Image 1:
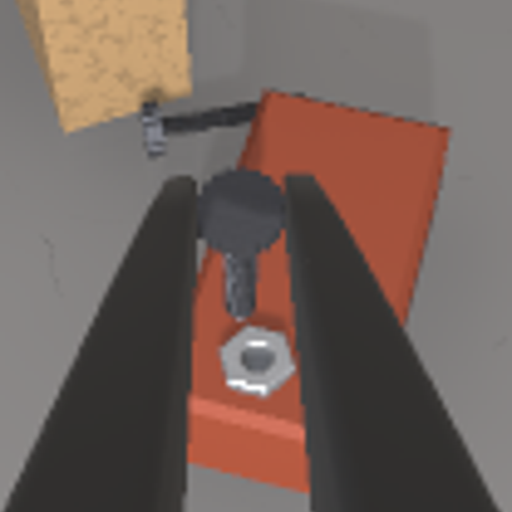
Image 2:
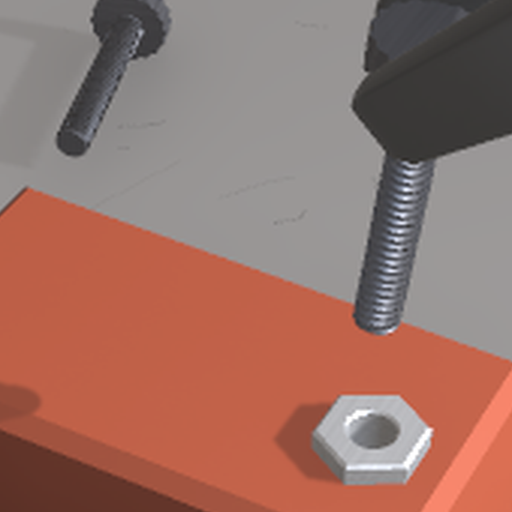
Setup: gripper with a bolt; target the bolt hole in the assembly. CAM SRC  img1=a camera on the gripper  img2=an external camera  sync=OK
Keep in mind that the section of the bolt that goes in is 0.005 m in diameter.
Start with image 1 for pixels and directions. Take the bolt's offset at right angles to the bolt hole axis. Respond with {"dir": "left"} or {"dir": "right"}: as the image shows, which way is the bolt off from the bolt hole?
{"dir": "left"}

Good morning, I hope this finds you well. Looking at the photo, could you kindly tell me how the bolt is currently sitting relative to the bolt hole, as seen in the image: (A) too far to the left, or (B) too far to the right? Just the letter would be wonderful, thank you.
A

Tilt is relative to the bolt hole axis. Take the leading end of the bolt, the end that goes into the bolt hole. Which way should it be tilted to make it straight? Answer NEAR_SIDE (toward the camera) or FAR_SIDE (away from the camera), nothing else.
NEAR_SIDE

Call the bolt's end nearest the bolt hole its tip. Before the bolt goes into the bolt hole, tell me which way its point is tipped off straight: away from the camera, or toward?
Away

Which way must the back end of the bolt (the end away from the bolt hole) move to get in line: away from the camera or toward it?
Away from the camera
